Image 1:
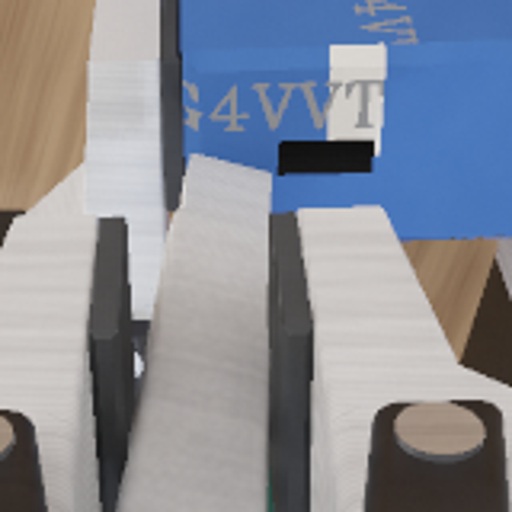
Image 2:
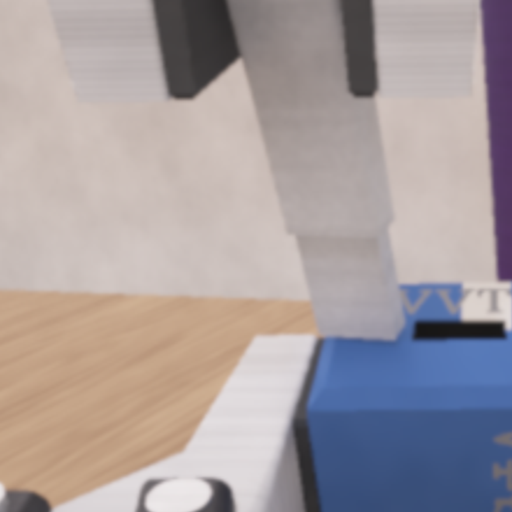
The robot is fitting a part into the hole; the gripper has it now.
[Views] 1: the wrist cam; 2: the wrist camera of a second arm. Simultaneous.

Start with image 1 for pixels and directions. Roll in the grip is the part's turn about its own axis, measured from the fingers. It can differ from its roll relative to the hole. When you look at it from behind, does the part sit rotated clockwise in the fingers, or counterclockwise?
clockwise

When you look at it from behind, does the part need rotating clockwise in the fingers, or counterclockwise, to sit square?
counterclockwise

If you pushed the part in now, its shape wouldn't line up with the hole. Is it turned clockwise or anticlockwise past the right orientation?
It's turned clockwise past it.

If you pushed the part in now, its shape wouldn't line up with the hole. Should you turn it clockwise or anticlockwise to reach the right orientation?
Turn it anticlockwise.

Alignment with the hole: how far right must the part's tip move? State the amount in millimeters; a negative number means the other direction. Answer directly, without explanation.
9

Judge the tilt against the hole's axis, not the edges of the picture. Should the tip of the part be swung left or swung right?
It should be swung left.

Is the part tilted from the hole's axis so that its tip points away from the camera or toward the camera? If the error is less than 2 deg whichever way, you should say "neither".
neither

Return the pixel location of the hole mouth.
(325, 157)

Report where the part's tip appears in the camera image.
(228, 173)

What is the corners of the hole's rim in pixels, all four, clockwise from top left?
(278, 141), (374, 138), (372, 172), (277, 175)

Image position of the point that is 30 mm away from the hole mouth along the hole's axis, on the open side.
(362, 379)

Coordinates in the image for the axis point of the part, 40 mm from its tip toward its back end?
(192, 494)

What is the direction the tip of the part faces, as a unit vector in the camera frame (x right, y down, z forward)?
[0.12, -0.59, 0.80]

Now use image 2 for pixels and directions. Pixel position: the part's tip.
(362, 330)

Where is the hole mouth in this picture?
(459, 329)

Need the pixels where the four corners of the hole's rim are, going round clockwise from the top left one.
(414, 320), (506, 319), (506, 339), (411, 340)

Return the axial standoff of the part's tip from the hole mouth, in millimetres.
1 mm

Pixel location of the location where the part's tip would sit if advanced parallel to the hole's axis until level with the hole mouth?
(363, 337)

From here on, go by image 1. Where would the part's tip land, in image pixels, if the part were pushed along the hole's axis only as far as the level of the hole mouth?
(228, 169)

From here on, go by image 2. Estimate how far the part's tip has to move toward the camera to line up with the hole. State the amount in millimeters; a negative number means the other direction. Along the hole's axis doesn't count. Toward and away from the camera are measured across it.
0

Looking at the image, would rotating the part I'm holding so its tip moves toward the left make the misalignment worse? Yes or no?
No
